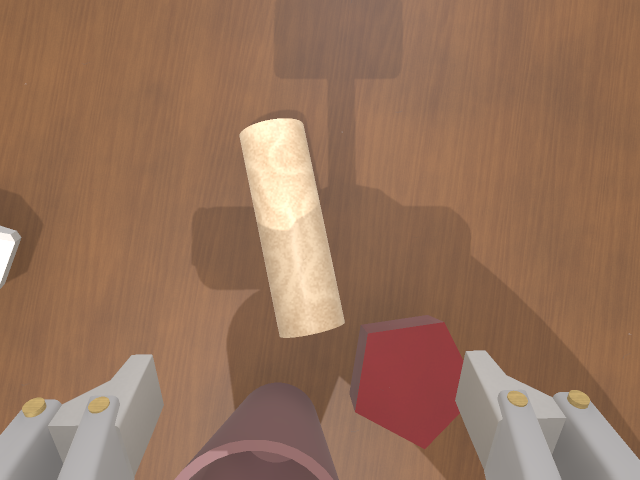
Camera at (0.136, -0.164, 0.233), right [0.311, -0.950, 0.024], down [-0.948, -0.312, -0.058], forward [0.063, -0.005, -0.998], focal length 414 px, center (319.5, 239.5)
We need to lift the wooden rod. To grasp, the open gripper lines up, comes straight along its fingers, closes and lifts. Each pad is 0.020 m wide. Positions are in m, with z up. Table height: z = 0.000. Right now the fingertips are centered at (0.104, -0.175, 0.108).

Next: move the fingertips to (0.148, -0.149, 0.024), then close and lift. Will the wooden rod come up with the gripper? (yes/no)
yes
